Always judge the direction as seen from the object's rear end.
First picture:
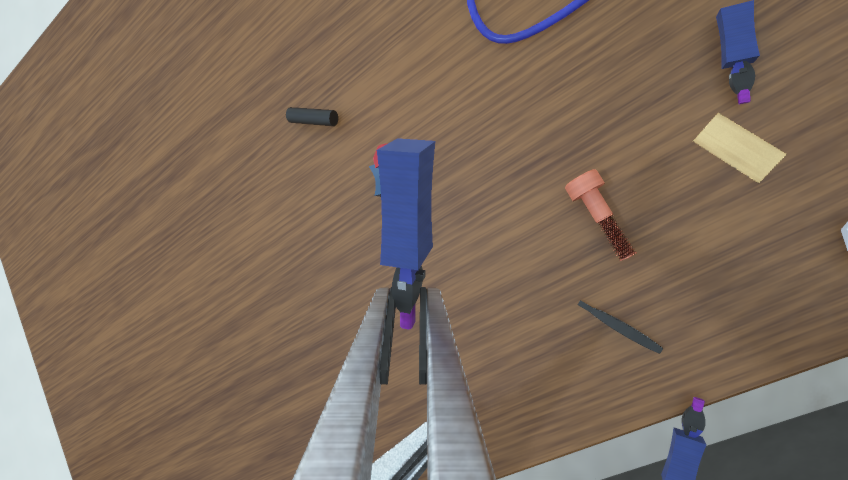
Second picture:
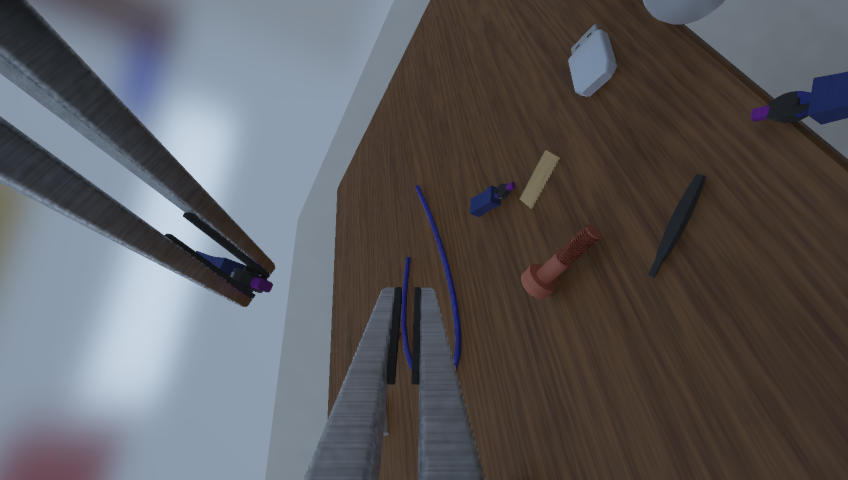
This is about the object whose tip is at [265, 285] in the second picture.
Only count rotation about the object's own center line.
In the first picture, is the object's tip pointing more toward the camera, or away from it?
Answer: Away
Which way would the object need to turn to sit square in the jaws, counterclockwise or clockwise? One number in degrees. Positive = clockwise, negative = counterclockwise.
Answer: -16
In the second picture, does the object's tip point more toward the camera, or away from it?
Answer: Toward
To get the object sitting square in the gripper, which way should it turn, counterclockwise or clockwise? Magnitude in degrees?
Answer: Counterclockwise, 16 degrees
